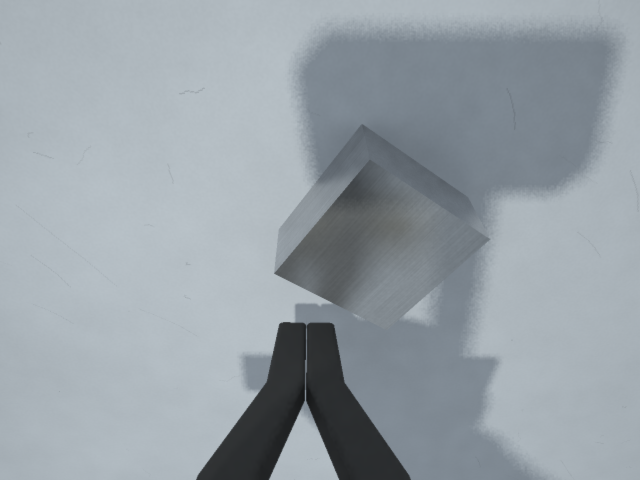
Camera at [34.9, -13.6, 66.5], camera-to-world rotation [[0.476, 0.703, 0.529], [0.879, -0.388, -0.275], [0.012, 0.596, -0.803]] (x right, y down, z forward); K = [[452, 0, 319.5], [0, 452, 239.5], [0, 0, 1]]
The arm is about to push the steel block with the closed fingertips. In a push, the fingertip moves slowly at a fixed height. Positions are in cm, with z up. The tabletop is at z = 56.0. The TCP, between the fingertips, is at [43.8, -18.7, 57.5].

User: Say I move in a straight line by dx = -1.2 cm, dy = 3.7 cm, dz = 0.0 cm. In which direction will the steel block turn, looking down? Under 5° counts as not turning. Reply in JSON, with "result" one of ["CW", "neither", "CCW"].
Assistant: {"result": "CCW"}
